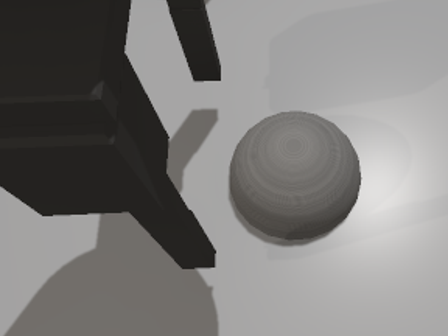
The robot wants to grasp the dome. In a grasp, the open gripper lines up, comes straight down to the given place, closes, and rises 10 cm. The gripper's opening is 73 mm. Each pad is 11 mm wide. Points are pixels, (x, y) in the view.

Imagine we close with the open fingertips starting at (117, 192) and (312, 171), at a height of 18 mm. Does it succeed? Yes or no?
No
